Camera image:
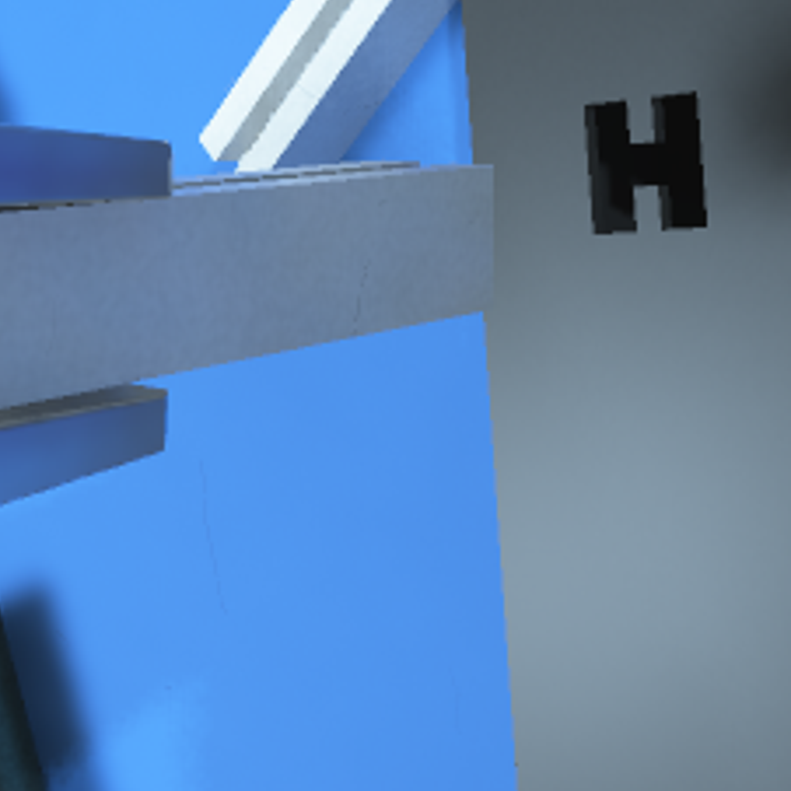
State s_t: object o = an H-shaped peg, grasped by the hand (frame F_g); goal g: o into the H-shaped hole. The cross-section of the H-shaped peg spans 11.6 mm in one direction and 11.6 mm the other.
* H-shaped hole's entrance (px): (644, 164)
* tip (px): (438, 232)
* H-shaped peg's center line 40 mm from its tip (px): (65, 284)
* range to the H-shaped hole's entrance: 16.9 cm
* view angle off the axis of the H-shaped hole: 32.1°
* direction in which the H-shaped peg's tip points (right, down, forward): [0.63, -0.04, 0.78]
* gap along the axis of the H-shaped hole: 26 mm
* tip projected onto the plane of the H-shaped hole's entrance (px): (611, 221)
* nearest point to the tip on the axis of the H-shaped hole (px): (472, 168)
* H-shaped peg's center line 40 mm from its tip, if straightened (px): (58, 257)
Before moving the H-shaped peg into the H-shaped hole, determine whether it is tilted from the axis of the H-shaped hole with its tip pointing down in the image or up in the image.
up
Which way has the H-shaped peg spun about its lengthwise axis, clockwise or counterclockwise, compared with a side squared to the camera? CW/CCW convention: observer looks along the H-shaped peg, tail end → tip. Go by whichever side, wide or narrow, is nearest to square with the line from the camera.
clockwise
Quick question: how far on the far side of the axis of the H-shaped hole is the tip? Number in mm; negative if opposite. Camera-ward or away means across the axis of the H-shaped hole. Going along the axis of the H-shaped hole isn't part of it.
+4
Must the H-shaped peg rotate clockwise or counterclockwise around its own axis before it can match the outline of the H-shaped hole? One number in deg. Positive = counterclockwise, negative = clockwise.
+6.8
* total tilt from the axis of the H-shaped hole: 2.7°
